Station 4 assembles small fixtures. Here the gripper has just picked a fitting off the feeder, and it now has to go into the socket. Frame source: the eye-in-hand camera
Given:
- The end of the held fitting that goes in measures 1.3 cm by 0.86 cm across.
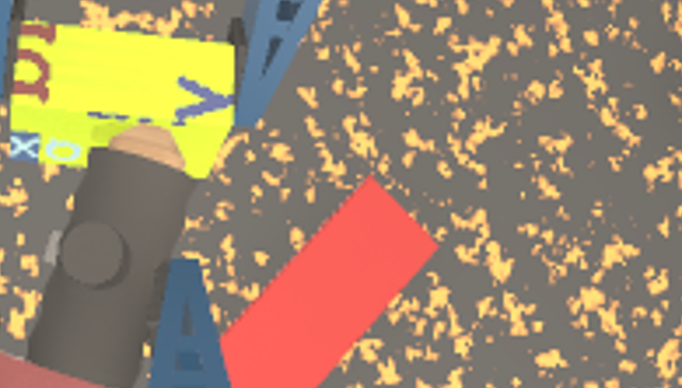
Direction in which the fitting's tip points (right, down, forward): [0.27, -0.95, 0.15]
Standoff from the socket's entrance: 4 mm
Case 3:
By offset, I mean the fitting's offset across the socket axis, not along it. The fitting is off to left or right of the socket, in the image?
Right
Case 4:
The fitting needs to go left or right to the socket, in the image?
Left
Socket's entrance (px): [131, 137]
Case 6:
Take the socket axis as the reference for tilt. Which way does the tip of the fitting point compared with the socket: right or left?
Right
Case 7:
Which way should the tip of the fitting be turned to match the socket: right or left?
Left
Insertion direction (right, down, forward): [-0.02, -0.95, 0.32]
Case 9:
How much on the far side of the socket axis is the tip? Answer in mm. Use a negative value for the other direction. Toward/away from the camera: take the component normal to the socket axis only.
-13
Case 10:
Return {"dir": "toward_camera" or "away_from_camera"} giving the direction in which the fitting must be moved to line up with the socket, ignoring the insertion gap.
{"dir": "away_from_camera"}
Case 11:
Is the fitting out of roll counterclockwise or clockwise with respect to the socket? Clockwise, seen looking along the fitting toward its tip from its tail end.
Counterclockwise
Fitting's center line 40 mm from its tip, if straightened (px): [144, 366]
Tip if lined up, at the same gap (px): [130, 157]
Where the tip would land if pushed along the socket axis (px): [157, 106]
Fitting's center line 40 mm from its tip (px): [82, 362]
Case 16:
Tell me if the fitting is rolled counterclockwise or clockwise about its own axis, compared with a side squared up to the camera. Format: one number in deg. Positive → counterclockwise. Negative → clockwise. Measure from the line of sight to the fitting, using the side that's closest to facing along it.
+15
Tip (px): [156, 128]
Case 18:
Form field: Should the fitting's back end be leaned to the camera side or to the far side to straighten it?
The back end should be leaned 13° to the camera side.
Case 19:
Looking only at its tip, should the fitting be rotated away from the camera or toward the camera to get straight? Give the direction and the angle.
Away from the camera, 13°
